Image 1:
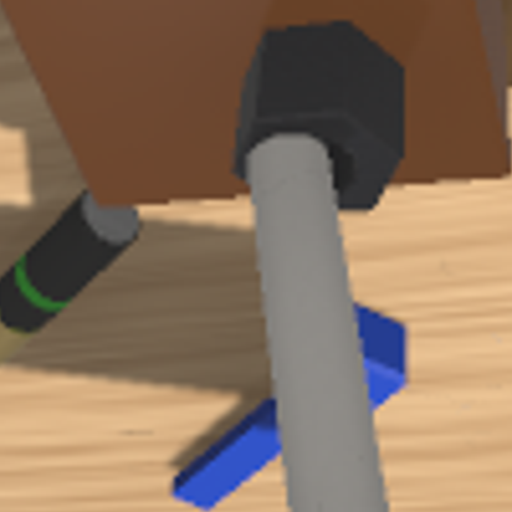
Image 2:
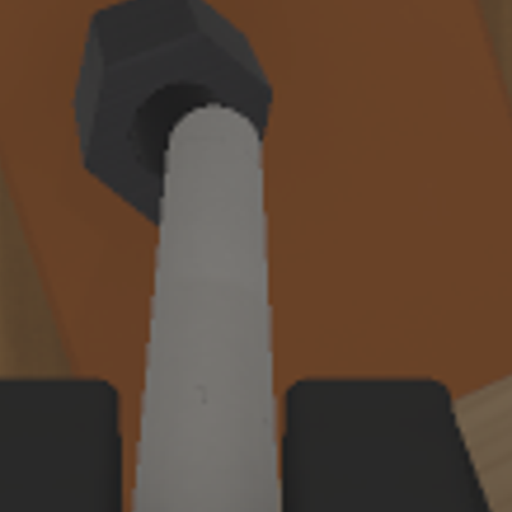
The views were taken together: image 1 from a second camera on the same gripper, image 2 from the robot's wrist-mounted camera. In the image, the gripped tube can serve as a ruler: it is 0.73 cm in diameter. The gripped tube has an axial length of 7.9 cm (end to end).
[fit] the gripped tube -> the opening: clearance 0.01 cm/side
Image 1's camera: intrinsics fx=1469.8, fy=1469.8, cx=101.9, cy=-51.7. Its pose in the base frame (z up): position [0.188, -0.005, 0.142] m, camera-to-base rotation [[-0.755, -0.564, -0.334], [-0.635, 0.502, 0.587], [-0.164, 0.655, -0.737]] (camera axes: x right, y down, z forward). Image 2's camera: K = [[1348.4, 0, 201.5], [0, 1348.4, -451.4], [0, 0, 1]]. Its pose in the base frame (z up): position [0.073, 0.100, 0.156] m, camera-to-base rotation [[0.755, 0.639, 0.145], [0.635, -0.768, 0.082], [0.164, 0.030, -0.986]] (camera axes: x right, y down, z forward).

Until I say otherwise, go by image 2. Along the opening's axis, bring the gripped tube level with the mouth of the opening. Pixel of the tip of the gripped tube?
(212, 147)
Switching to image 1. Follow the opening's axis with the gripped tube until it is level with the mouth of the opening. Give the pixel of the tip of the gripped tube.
(288, 154)
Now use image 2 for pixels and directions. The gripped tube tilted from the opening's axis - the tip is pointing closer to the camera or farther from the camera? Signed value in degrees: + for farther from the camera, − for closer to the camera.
+4
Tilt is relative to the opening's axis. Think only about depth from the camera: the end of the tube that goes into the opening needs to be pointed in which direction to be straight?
Toward the camera
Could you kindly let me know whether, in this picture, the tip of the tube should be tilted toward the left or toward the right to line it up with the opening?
The tip should be tilted toward the left.
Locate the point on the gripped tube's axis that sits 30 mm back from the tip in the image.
(208, 400)
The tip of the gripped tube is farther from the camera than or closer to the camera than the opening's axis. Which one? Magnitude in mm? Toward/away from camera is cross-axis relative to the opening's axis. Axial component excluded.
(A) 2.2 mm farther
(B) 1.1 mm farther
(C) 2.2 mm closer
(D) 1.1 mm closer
A
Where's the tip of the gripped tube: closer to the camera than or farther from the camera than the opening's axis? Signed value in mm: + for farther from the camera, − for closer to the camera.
+2.2
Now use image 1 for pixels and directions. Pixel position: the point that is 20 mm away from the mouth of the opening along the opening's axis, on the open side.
(301, 356)
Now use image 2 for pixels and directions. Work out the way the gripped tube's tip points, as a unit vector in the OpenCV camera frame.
[0.02, -0.02, 1.00]
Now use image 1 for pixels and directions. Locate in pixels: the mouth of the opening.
(315, 168)
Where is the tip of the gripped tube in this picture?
(287, 160)
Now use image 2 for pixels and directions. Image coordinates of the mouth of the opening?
(180, 131)
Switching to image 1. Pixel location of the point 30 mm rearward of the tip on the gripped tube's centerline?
(332, 470)
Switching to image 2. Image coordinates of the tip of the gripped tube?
(214, 152)
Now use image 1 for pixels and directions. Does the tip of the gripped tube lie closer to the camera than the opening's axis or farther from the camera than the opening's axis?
closer
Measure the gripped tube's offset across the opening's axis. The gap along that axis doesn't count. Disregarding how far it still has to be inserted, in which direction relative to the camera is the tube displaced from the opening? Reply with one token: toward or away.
toward
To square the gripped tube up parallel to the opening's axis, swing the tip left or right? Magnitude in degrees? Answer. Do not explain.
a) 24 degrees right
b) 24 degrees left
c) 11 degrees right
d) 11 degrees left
c
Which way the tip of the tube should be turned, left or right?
It should be turned to the right.
